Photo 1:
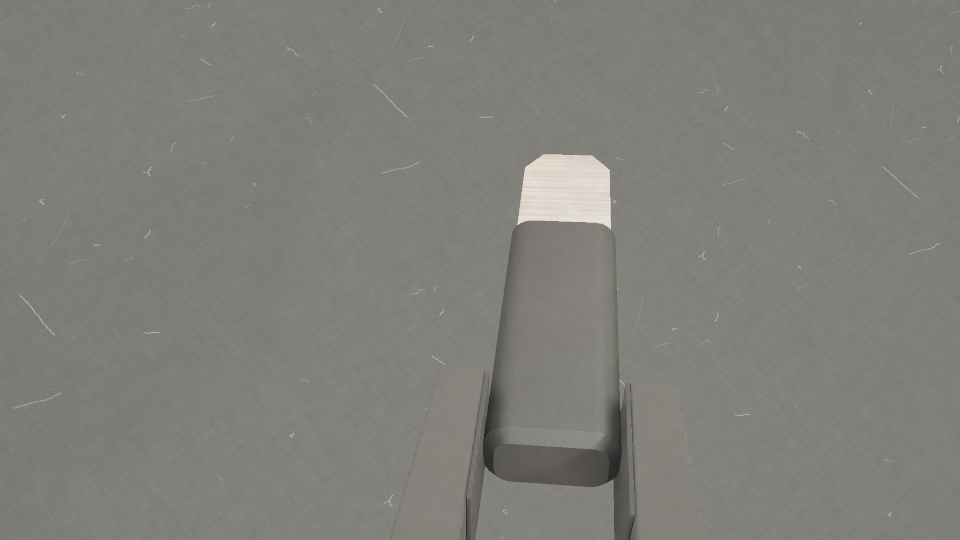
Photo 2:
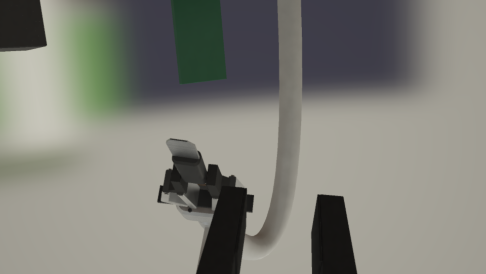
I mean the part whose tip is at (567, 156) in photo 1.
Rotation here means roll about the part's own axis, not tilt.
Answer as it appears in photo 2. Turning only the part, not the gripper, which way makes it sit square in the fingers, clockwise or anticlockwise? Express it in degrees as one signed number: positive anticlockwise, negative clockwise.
2.4
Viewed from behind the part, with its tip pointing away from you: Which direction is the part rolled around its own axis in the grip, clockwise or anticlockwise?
anticlockwise
